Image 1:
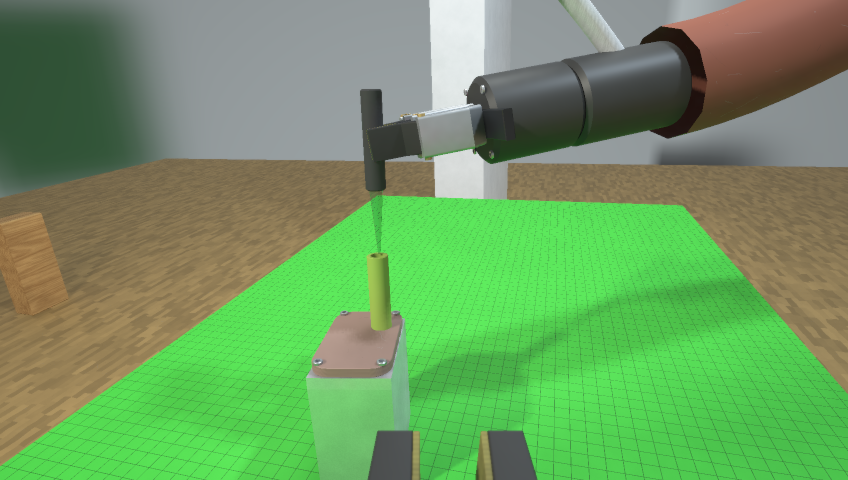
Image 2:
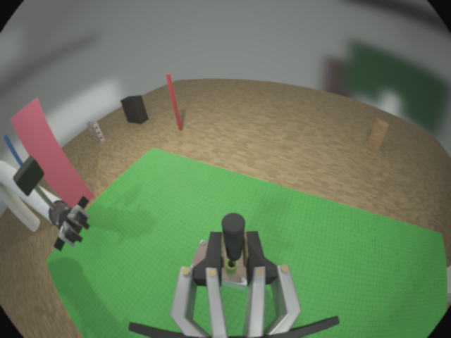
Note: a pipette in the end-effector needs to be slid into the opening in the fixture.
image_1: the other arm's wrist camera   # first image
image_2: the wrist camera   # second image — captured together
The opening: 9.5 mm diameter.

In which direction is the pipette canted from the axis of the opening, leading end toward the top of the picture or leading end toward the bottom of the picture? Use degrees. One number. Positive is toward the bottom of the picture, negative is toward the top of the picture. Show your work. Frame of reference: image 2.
Leading end at (234, 264)
50 mm back along its center line: (233, 252)
If it were straight, that would be at (236, 252)
The difference has a component of 0.0 px toward the bottom of the picture
At about 1.1 px/mm, that's 0.0 / 1.1 = 0.0 mm
Its back end leans asin(0.0 / 50) = 0° that way
Answer: 0
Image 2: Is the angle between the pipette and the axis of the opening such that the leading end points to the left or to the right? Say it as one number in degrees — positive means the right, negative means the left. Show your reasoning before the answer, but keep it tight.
Leading end at (234, 264)
50 mm back along its center line: (233, 252)
If it were straight, that would be at (236, 252)
The difference has a component of 3.0 px to the left
At about 1.2 px/mm, that's 3.0 / 1.2 = 2.5 mm
Its back end leans asin(2.5 / 50) = 3° that way, so its leading end points to the right
Answer: +3
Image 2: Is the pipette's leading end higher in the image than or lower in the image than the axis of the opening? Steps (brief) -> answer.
Leading end at (234, 264), opening at (231, 263)
Gap along the axis ≈ 0.2 mm
Pushed straight in, it lands at (234, 265)
Its miss has a component of 1.4 px toward the bottom of the picture
Scale that way ≈ 0.84 px/mm
Offset = 1.4 / 0.84 = 1.7 mm
Answer: lower
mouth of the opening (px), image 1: (377, 255)
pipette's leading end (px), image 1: (379, 253)
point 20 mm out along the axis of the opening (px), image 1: (375, 226)
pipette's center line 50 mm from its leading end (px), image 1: (375, 180)
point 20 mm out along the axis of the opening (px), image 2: (232, 259)
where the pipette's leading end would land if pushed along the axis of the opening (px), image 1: (379, 254)
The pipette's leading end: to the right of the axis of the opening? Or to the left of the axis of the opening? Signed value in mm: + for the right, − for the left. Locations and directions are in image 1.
+1.4
